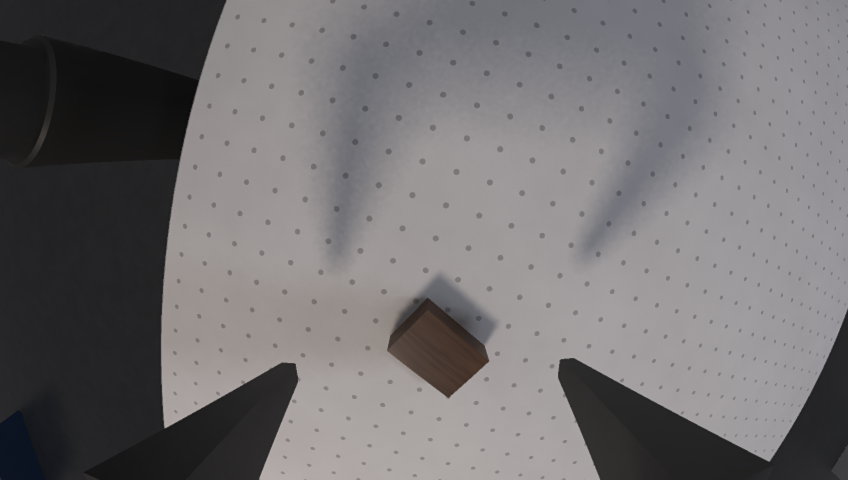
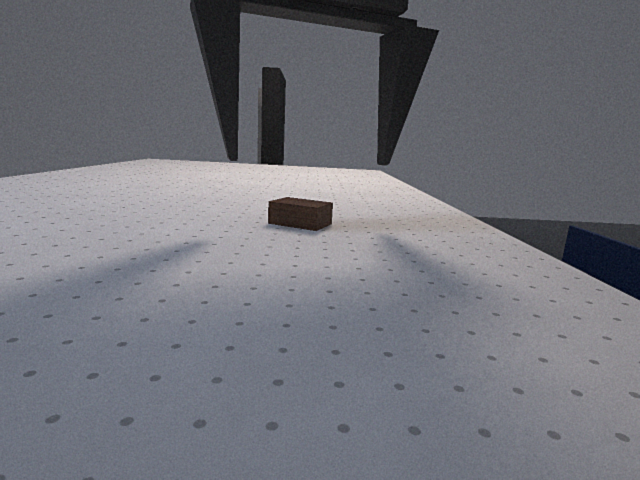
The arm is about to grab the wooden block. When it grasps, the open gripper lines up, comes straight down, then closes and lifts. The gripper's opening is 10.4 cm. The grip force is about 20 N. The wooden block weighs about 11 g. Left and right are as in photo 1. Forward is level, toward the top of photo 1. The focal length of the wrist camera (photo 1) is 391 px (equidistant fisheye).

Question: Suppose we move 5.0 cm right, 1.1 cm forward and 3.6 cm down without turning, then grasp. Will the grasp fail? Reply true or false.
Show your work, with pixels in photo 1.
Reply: Open fingertips: (424, 315) and (631, 304)
Their height above the table: 0.9 cm
Way in: a finger hits the wooden block at (414, 328).
Answer: true

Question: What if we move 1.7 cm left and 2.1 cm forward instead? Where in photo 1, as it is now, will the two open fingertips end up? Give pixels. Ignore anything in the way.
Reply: (250, 320) and (522, 319)

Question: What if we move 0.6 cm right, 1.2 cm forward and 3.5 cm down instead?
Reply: (328, 313) and (551, 308)

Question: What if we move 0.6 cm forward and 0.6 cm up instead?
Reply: (290, 366) and (565, 362)

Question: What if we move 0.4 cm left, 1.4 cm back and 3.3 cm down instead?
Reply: (312, 362) and (526, 360)

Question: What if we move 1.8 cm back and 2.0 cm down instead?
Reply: (315, 384) and (540, 380)
